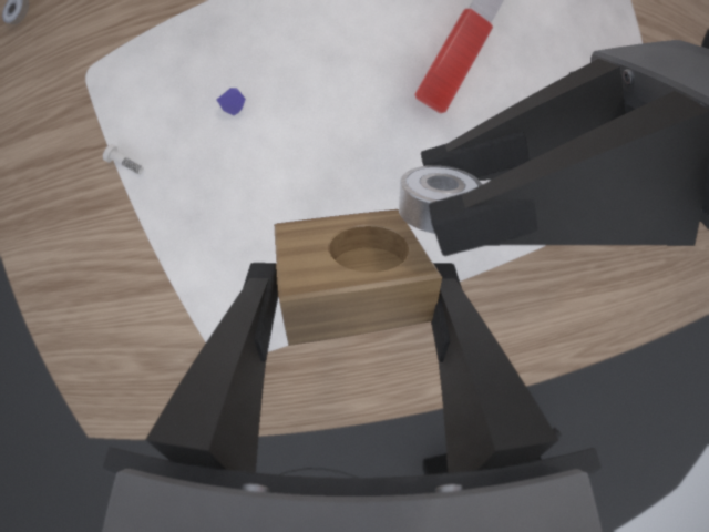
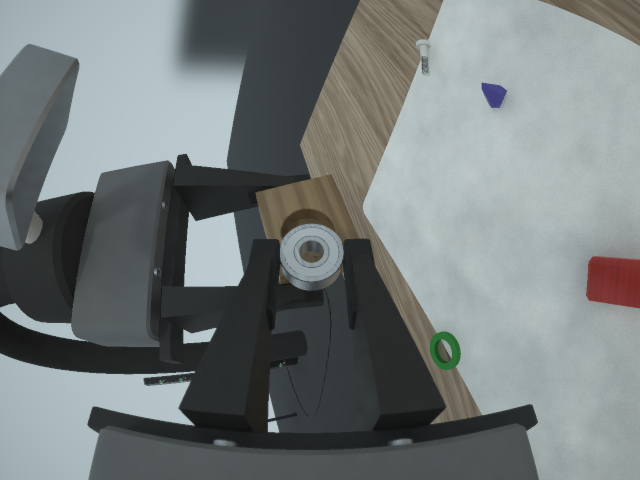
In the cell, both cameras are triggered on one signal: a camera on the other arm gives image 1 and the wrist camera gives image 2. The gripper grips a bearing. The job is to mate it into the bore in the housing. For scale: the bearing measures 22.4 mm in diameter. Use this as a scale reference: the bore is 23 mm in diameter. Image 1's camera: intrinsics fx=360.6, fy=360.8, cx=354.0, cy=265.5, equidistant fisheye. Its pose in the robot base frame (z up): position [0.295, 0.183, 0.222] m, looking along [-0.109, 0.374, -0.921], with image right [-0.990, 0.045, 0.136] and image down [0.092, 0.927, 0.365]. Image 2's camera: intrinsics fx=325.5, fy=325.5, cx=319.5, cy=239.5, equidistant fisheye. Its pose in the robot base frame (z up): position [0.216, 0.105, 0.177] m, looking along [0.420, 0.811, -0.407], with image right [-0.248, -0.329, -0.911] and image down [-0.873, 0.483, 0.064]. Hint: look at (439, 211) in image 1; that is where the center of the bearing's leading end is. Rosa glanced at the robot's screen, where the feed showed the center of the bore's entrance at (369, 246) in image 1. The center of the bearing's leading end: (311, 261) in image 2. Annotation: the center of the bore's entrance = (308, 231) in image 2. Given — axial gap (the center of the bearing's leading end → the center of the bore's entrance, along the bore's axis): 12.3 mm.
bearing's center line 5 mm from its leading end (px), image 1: (441, 195)
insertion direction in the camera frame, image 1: [0.00, 0.79, 0.62]
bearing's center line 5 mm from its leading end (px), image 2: (311, 255)
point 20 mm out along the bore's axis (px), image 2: (309, 206)
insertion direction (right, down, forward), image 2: [-0.06, 0.45, 0.89]
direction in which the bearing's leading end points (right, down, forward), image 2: [-0.02, 0.46, 0.89]
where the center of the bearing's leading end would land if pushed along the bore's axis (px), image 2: (310, 273)
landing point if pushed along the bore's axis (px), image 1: (434, 247)
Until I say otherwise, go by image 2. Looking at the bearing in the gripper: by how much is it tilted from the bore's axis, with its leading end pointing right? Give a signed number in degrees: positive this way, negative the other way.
+2
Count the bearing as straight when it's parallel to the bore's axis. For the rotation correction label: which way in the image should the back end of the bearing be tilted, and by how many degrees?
Right, 2°
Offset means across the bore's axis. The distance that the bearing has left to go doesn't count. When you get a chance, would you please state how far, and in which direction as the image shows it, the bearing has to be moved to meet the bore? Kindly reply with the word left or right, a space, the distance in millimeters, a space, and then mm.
left 2.1 mm
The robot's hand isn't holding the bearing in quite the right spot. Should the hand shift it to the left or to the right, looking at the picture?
It should shift it to the left.
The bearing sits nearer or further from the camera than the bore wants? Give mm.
Nearer, 18.8 mm.
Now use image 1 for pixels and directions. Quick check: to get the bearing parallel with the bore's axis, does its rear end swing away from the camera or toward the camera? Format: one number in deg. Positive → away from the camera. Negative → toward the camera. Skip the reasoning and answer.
+2
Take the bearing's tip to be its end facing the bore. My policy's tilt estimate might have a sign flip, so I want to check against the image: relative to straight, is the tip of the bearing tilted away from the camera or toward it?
The tip is tilted away from the camera.
